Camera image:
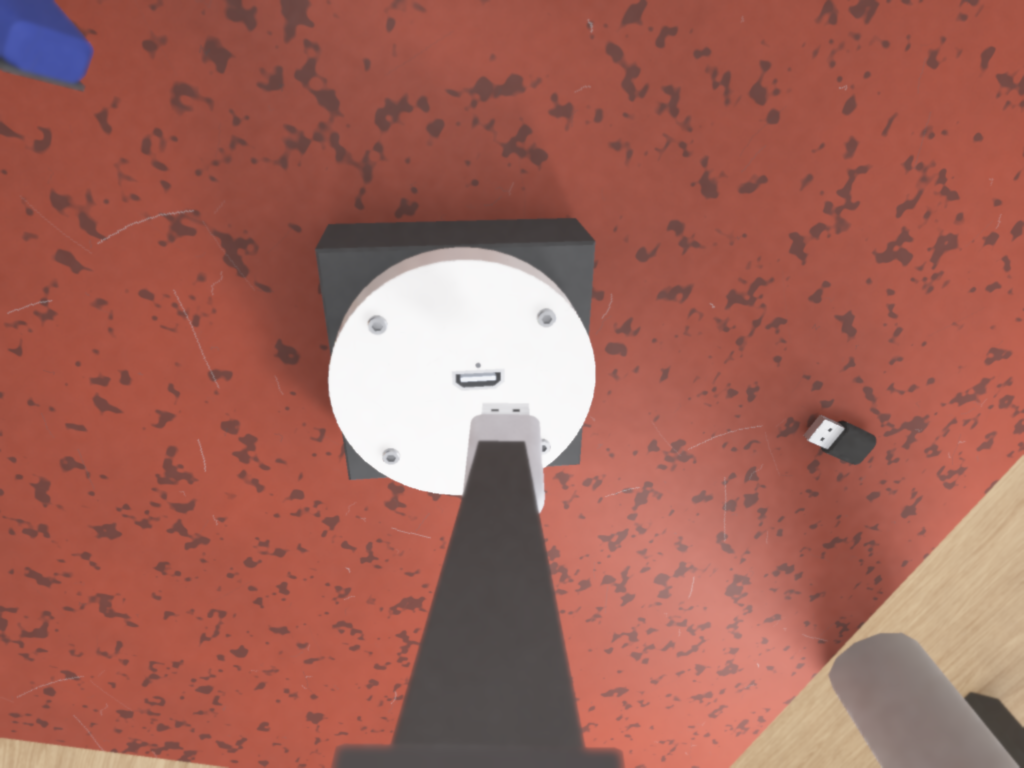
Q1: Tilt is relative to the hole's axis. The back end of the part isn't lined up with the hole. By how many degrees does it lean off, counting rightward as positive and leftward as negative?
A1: -8°

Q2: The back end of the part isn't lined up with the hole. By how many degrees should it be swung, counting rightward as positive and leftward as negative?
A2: +8°

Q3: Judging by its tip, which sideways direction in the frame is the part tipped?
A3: Right

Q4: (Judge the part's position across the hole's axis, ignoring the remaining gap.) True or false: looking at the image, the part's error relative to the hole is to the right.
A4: True

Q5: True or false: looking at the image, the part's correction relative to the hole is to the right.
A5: False

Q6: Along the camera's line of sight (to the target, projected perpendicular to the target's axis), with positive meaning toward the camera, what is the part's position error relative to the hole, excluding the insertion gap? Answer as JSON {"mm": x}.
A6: {"mm": -1.7}

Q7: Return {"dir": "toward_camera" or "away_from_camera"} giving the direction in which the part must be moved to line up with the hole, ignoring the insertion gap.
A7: {"dir": "toward_camera"}
